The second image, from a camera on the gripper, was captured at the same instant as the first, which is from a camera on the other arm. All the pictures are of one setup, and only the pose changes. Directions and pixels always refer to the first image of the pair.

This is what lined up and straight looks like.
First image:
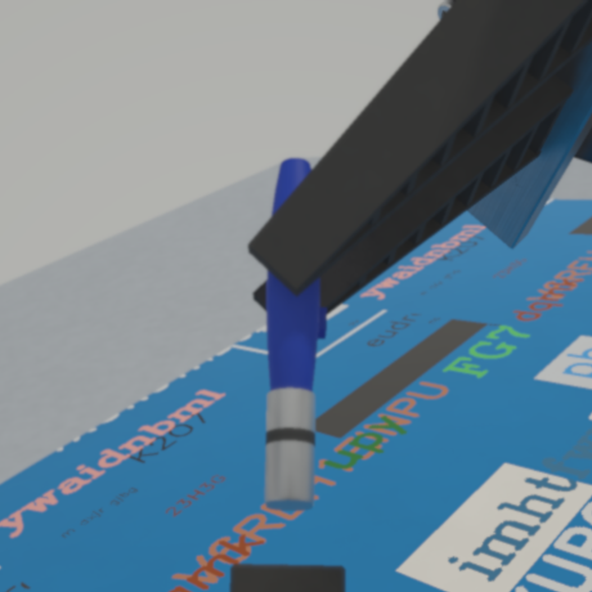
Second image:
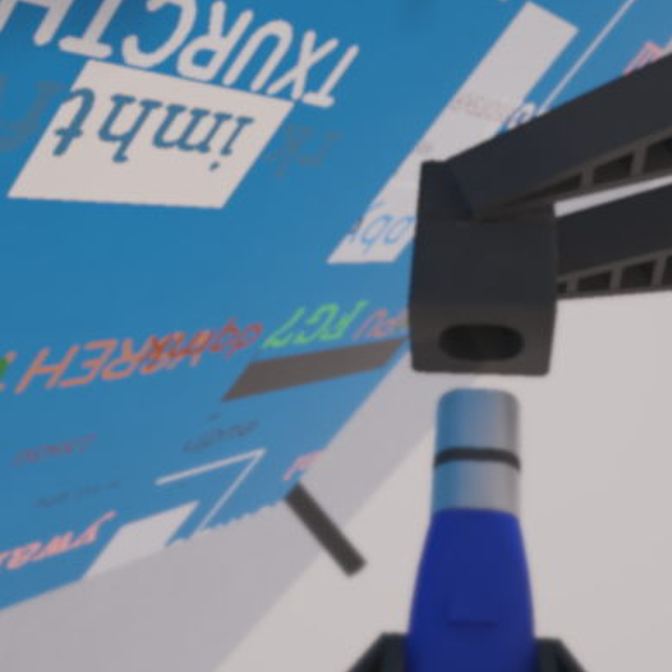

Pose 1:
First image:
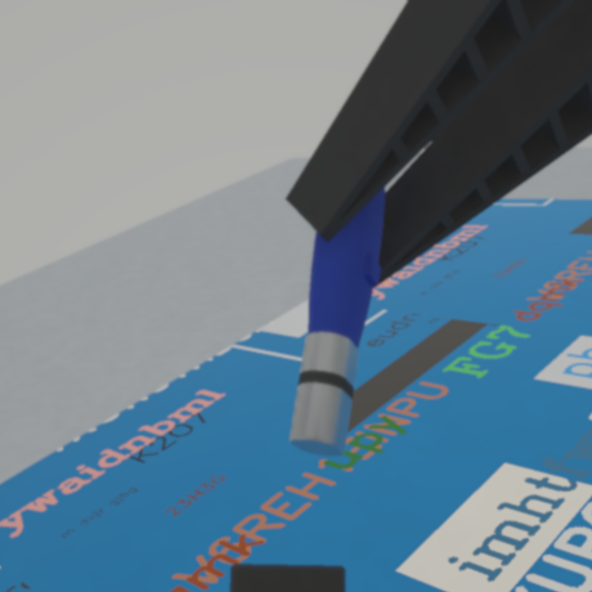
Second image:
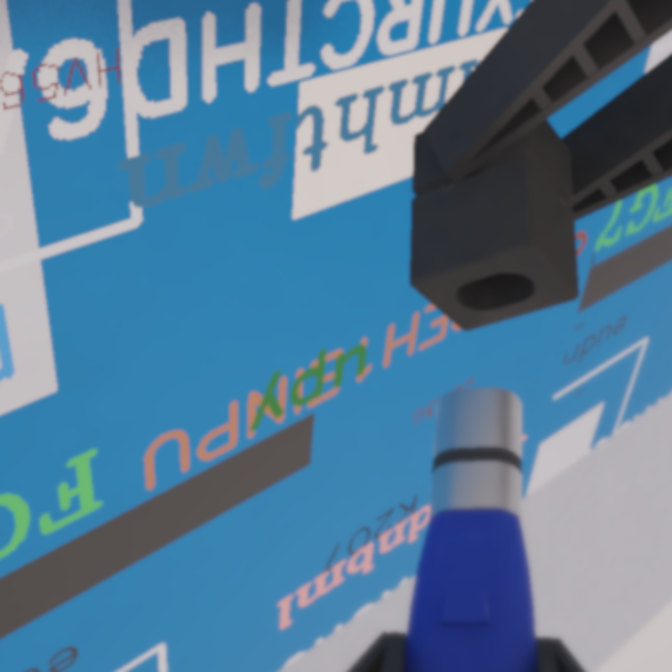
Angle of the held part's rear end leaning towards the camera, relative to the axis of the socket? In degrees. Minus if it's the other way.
1.9
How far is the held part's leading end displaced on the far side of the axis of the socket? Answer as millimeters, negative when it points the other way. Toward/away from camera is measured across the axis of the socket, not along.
0
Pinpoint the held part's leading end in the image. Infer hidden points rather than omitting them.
(316, 448)
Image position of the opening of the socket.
(288, 570)

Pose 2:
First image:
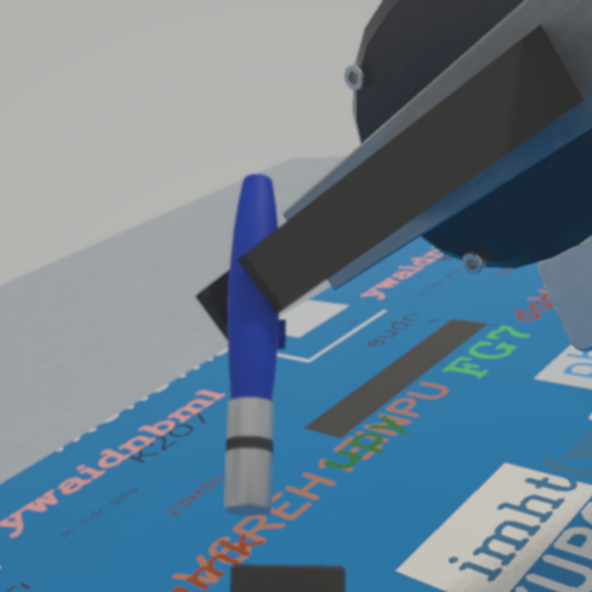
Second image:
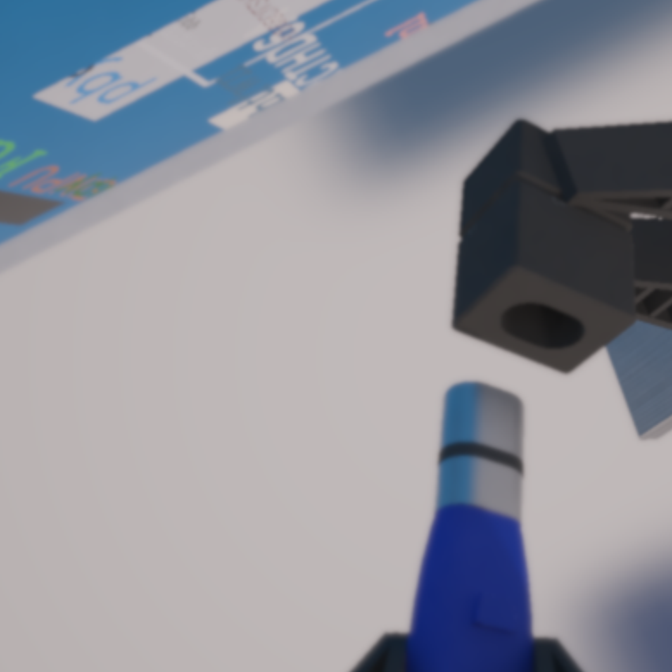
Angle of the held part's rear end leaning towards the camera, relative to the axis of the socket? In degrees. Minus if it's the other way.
0.0
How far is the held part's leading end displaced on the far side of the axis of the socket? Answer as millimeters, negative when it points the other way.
4
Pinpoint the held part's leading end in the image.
(248, 510)
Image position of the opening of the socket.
(288, 570)

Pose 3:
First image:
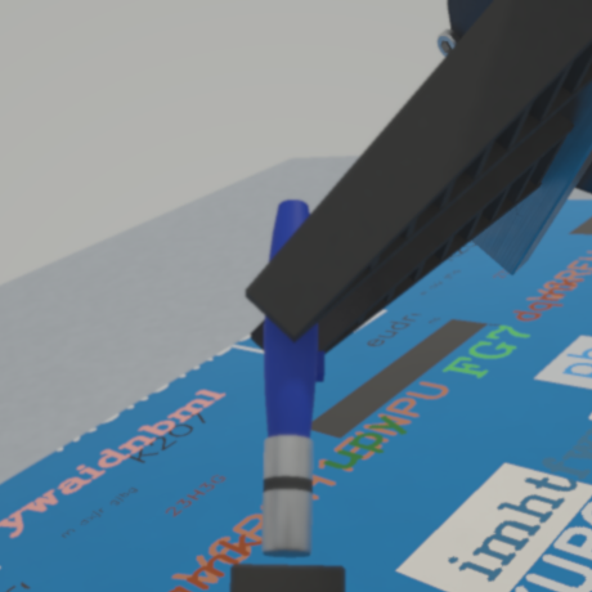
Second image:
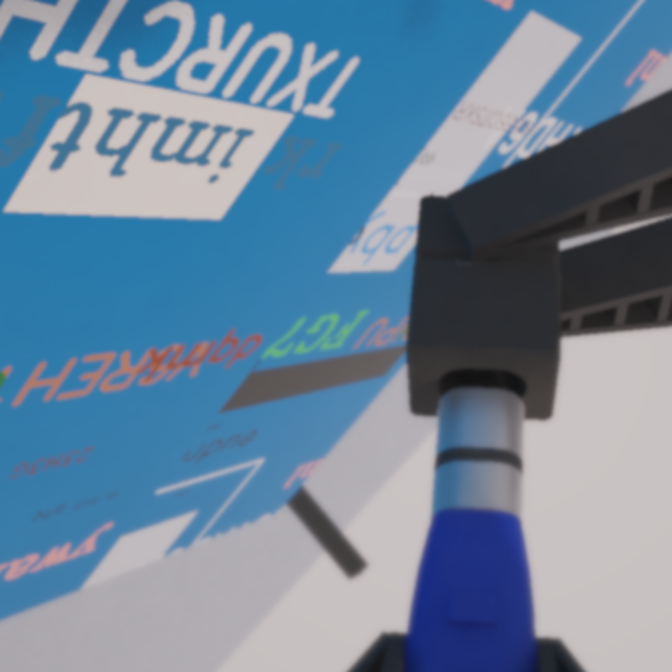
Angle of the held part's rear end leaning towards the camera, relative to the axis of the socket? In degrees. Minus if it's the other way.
-0.4
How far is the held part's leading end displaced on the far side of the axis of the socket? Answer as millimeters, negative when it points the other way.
0
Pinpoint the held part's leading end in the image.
(286, 553)
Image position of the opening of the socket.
(288, 570)

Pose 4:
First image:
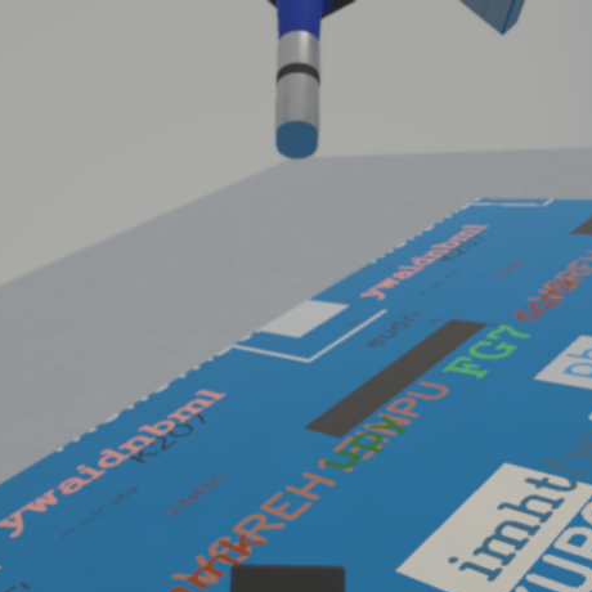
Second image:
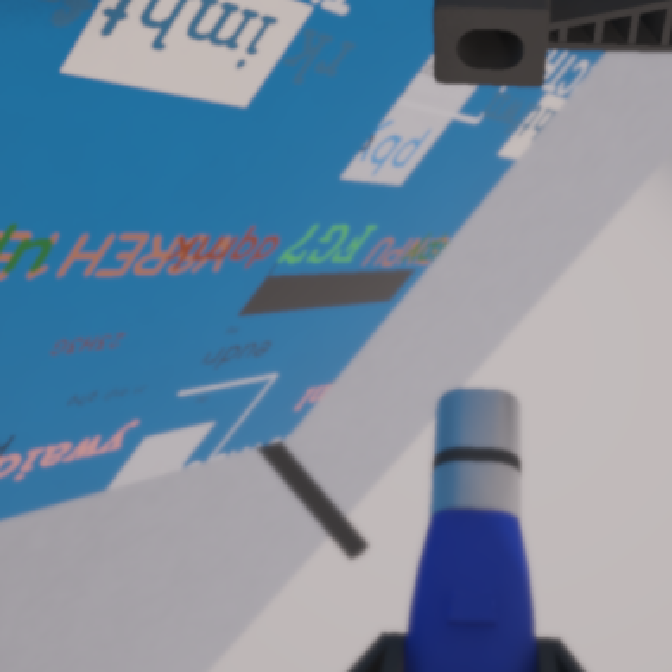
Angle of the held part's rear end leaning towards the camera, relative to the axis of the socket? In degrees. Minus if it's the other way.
0.0
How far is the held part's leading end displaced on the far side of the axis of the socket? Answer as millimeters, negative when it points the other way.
0
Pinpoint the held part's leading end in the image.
(297, 140)
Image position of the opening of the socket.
(288, 570)
